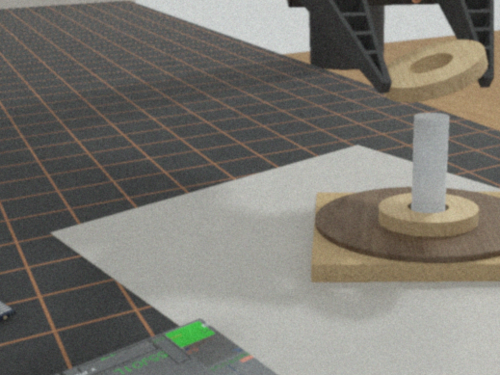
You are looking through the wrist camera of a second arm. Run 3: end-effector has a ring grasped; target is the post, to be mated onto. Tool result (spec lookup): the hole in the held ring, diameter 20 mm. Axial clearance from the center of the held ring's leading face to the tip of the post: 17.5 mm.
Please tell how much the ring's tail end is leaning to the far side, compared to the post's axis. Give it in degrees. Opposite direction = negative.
-14
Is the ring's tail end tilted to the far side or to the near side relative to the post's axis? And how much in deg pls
14° to the near side
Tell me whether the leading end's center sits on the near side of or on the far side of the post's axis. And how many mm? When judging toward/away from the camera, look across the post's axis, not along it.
Unclear from this view: somewhere between 9.0 mm to the near side and 2.0 mm to the far side. I'd look again from closer, or from another side.
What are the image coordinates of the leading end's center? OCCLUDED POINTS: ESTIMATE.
(434, 77)
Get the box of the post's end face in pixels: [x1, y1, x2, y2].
[414, 112, 449, 119]
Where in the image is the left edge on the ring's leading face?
(383, 90)
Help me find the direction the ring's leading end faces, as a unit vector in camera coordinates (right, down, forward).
[0.31, 0.80, 0.51]
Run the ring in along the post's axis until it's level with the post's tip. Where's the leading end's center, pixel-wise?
(433, 116)
